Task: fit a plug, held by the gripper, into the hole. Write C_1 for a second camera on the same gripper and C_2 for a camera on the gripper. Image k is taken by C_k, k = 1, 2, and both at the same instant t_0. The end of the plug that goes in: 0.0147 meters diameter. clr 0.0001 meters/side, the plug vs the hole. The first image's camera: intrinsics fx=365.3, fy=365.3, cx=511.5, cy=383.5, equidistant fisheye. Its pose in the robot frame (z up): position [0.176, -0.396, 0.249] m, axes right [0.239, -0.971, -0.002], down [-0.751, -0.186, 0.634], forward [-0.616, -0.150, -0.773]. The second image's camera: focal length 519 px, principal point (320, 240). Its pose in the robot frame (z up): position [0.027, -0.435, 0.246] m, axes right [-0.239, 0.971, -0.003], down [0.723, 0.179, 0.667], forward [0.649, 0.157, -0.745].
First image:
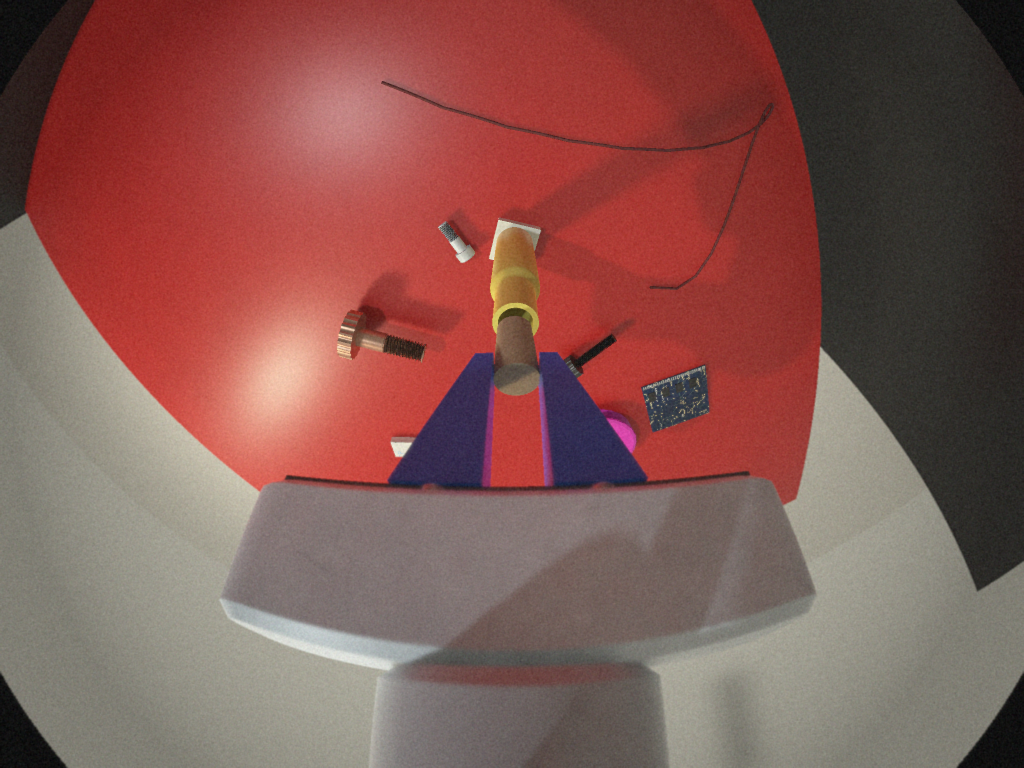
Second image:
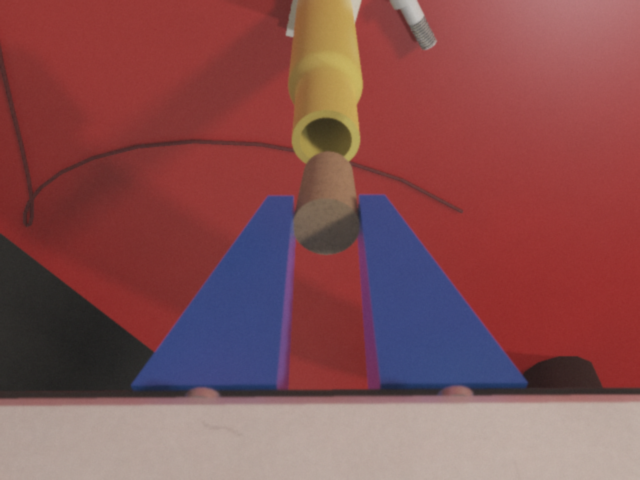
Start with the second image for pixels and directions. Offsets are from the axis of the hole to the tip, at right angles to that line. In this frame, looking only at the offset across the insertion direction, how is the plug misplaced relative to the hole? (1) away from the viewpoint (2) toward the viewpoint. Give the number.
1
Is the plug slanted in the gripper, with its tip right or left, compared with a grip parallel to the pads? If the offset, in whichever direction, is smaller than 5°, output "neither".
neither
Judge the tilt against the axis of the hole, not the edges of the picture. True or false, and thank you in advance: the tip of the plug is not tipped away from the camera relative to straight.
False
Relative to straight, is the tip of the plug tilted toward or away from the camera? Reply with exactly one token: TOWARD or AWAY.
AWAY
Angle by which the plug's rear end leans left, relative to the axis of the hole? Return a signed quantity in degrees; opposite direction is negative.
1
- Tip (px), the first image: (514, 330)
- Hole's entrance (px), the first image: (515, 323)
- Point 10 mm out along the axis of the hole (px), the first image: (515, 336)
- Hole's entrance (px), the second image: (325, 140)
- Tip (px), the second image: (328, 174)
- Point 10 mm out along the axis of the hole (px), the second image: (326, 160)
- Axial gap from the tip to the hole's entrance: 11.3 mm
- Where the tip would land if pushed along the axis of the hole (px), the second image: (327, 151)
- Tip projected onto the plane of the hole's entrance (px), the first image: (514, 315)
